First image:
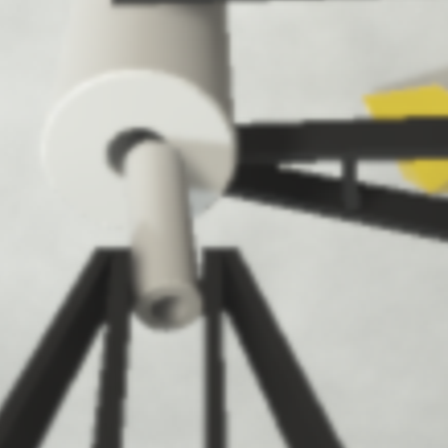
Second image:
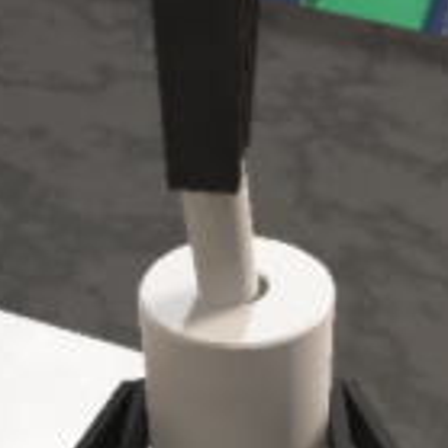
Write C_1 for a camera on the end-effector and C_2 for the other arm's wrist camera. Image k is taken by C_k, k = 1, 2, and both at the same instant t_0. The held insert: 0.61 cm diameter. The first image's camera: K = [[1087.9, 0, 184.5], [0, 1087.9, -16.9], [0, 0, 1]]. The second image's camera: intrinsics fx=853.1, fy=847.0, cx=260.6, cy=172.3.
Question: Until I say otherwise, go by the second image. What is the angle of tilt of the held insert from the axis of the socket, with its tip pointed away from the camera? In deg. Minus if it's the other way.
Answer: 5

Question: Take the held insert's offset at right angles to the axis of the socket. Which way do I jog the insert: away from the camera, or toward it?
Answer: away

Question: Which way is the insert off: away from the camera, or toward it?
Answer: toward
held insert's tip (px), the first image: [154, 164]
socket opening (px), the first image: [138, 156]
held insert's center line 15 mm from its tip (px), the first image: [165, 272]
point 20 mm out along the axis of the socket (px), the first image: [128, 291]
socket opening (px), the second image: [236, 285]
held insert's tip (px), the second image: [228, 289]
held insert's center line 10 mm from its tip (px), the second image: [217, 208]
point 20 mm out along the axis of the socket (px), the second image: [233, 105]
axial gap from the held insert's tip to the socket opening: 0.5 mm
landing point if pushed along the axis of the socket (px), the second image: [228, 293]
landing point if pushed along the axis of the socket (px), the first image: [154, 161]

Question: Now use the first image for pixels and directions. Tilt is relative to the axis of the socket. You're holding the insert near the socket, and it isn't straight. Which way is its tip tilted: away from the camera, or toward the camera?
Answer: toward

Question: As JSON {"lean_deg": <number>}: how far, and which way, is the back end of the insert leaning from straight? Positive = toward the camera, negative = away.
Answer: {"lean_deg": -4}
